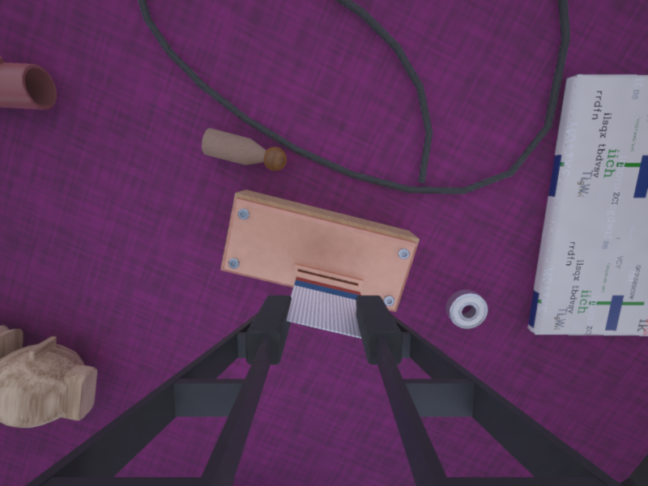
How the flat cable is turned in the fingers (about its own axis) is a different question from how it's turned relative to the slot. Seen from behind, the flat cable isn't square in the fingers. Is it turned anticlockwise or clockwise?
clockwise
